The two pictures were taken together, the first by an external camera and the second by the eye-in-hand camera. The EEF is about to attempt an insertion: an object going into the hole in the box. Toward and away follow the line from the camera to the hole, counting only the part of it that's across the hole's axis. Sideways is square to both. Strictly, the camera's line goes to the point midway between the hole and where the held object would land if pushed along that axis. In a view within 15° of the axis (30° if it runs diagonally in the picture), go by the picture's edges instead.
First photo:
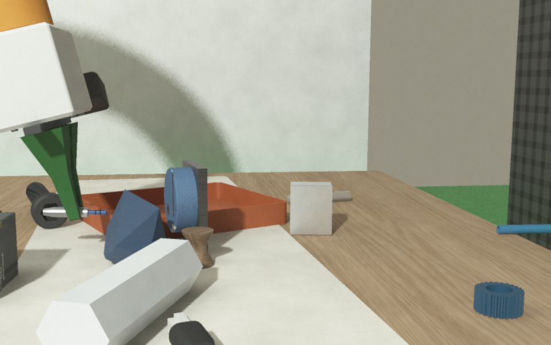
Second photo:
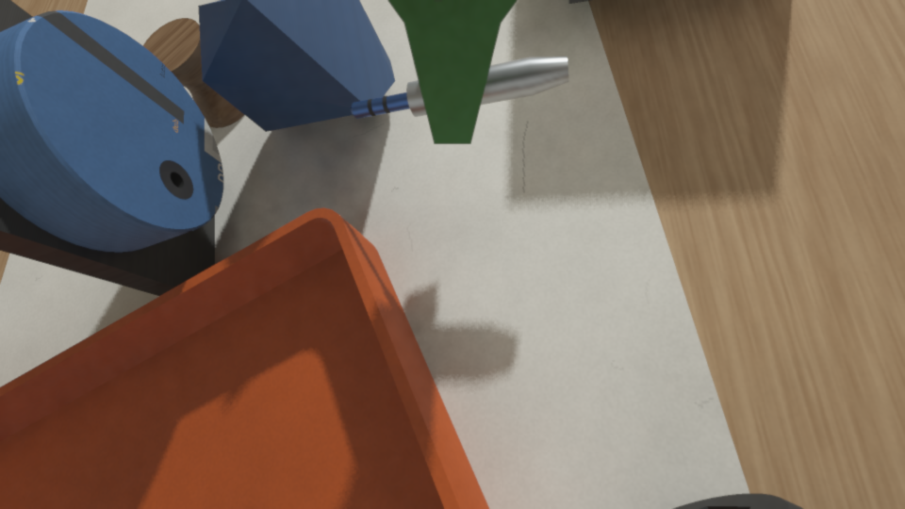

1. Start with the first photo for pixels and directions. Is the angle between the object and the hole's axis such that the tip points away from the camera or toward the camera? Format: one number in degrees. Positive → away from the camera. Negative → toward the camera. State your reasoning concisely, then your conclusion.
If it were straight, the object would be seen about 85° from end-on
It's seen about 97° from end-on
Its rear end leans 97 - 85 = 12° away from the camera, so its tip points toward the camera
=> -12
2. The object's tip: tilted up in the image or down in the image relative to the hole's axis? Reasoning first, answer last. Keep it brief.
Tip at [106, 212]
30 mm back along its center line: [66, 212]
If it were straight, that would be at [65, 215]
The difference has a component of 2.9 px up in the image
At about 1.34 px/mm, that's 2.9 / 1.34 = 2.2 mm
Its rear end leans asin(2.2 / 30) = 4° that way, so its tip points down in the image
=> Down
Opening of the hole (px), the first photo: [168, 209]
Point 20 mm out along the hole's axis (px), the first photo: [142, 210]
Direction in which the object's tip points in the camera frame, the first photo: [0.99, 0.01, 0.13]
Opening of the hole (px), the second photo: [177, 179]
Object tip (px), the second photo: [353, 111]
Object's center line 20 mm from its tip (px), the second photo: [439, 94]
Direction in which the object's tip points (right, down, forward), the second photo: [-0.96, 0.09, 0.25]
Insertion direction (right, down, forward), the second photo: [-0.94, 0.30, 0.14]
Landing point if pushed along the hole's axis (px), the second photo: [175, 178]
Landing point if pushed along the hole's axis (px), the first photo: [168, 208]
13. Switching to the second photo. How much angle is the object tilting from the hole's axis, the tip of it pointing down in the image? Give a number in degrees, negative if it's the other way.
-8
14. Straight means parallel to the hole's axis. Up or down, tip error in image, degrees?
Up 8°
